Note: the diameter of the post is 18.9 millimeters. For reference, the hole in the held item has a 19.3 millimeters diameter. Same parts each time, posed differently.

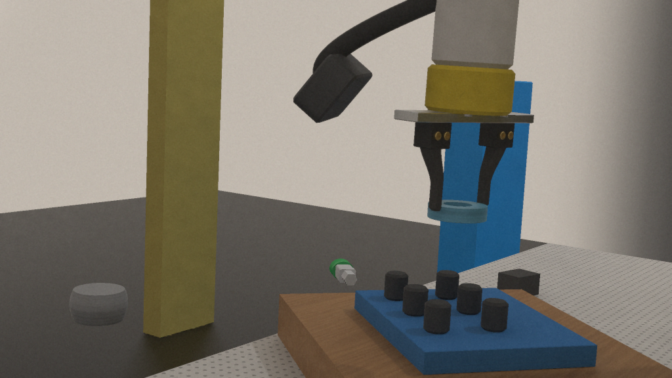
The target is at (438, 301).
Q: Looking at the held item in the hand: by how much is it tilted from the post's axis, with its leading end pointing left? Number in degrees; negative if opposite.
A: 0

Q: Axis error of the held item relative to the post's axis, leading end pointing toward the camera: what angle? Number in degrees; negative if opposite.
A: 0

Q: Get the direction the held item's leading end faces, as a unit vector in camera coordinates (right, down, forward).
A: [-0.05, 0.99, 0.13]

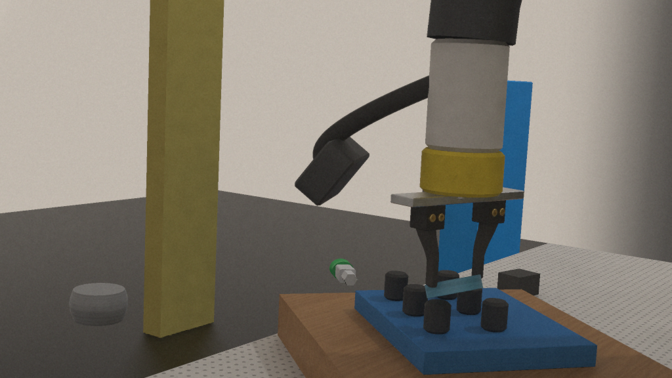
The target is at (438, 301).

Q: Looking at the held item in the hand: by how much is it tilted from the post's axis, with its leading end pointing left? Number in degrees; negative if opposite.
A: -15

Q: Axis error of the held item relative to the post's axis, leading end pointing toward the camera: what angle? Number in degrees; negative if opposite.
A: 14

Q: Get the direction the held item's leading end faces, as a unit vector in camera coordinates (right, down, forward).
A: [0.18, 0.97, -0.14]

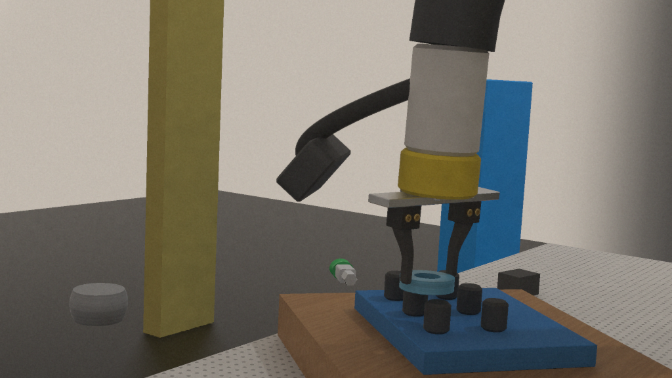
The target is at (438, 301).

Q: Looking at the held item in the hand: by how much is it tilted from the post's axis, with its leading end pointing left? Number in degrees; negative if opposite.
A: 0

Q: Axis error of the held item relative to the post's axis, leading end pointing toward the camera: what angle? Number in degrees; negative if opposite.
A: 1

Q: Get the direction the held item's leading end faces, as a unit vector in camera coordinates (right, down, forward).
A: [-0.06, 0.99, 0.11]

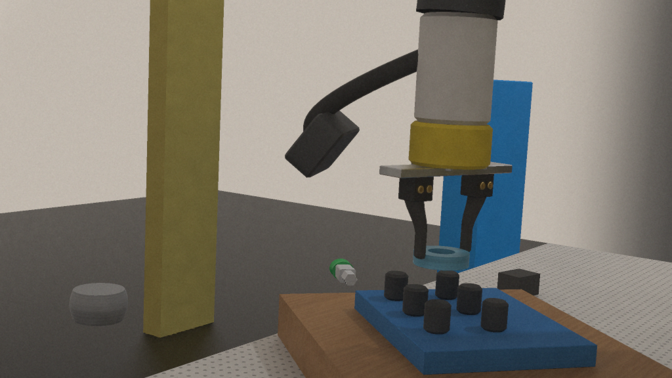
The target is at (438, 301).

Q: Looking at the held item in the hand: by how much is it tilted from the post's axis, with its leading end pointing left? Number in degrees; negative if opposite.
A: 0

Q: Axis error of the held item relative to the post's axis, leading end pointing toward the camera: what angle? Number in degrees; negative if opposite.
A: 0

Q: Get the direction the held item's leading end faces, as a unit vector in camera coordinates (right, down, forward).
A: [-0.05, 0.99, 0.13]

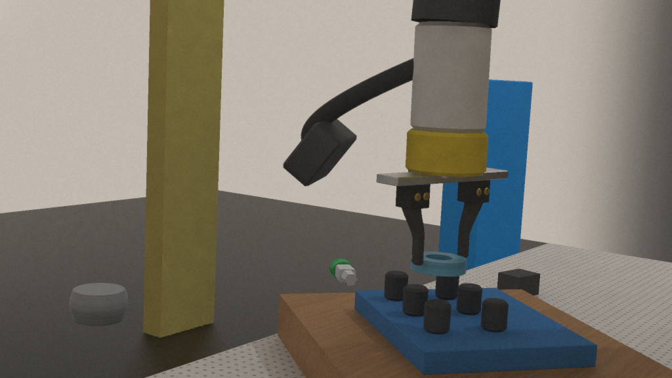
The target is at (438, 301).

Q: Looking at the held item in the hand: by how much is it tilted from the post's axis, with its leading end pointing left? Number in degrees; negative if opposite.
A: 1

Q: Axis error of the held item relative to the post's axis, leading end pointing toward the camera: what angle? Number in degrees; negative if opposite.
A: 0

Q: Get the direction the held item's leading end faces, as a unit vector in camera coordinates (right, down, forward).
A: [-0.07, 0.99, 0.13]

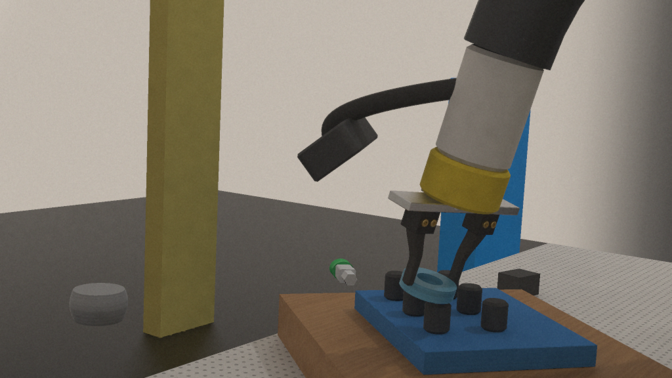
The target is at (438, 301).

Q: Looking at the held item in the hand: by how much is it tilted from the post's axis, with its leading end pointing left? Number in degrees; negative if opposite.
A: 14

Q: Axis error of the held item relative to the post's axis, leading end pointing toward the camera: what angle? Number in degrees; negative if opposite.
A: -6

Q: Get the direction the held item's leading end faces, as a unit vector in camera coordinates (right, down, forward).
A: [-0.27, 0.93, 0.26]

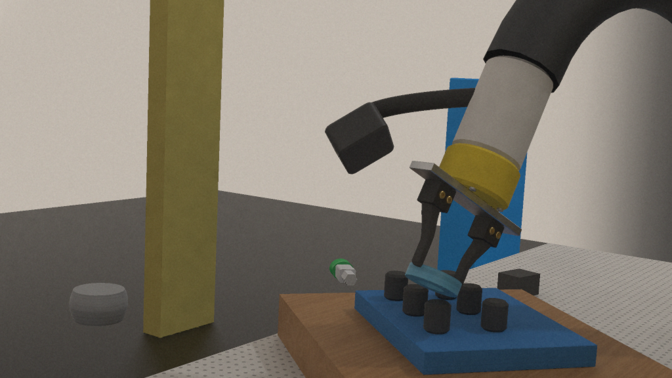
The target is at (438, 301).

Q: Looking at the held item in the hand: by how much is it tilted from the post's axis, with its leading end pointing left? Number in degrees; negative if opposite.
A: 18

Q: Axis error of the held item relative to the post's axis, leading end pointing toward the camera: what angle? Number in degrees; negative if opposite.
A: 22

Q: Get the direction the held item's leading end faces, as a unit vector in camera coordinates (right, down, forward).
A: [-0.40, 0.89, -0.20]

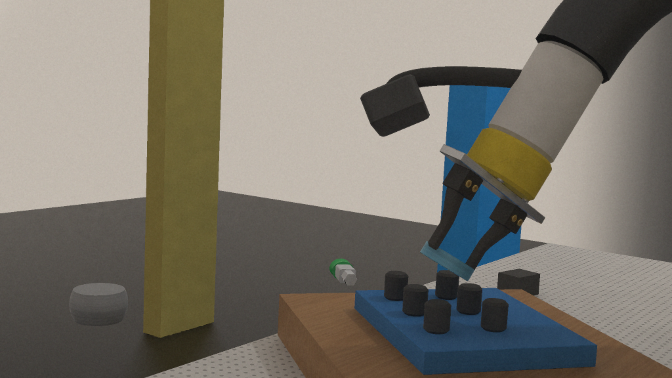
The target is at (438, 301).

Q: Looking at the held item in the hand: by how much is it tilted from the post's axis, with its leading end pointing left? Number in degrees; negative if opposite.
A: 27

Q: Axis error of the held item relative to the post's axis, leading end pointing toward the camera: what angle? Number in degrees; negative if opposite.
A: 13

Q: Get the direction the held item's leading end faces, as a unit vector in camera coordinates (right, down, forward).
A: [-0.52, 0.85, -0.02]
